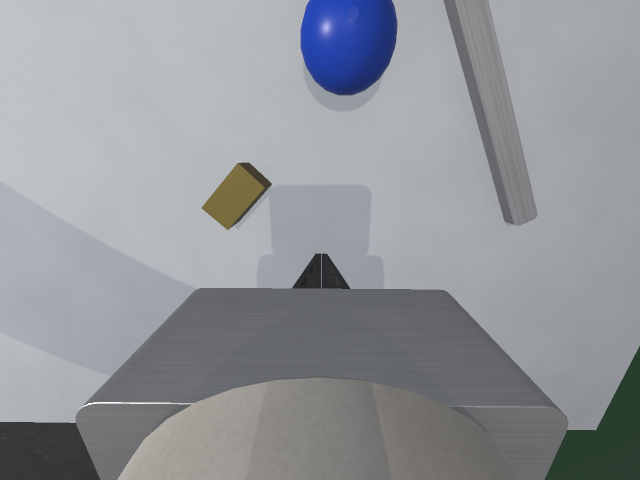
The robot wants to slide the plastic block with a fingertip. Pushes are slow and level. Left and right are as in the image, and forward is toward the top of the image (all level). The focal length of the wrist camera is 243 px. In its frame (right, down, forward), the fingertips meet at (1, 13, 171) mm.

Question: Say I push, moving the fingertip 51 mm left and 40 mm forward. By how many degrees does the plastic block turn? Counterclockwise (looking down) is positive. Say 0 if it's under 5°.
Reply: 0

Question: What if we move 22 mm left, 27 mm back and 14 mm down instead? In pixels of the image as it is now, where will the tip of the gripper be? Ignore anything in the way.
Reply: (293, 283)

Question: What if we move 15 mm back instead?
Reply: (321, 277)

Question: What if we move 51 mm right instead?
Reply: (393, 258)
